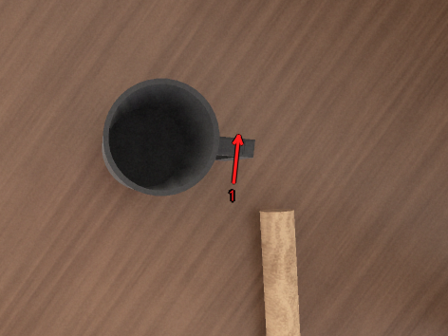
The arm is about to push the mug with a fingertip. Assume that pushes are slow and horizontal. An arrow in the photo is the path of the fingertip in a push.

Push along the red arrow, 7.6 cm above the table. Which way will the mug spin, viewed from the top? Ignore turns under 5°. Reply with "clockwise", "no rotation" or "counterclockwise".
counterclockwise
